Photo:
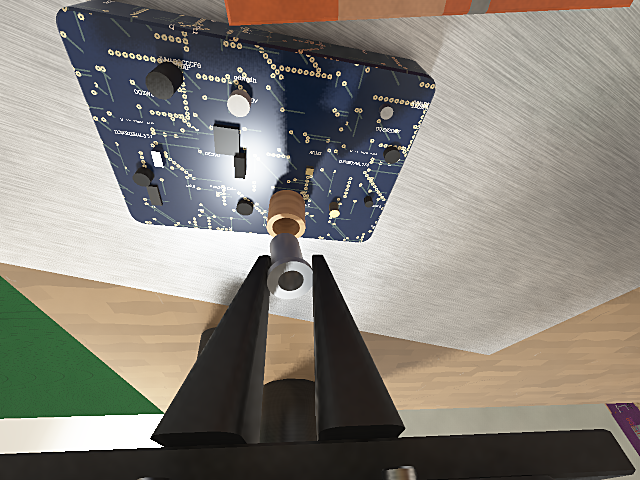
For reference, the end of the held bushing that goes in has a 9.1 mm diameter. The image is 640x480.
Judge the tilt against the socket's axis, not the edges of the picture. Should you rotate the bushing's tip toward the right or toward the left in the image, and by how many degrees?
Toward the right, 7.2°

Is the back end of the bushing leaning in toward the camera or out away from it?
toward

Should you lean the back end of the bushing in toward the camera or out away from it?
away

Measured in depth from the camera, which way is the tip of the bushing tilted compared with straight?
Away from the camera

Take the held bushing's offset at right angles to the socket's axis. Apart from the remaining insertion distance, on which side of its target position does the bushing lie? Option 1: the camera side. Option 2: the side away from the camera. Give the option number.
1

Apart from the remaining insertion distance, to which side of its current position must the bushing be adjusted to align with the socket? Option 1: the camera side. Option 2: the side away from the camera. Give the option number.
2

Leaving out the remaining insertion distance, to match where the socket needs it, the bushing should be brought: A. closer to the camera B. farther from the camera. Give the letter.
B
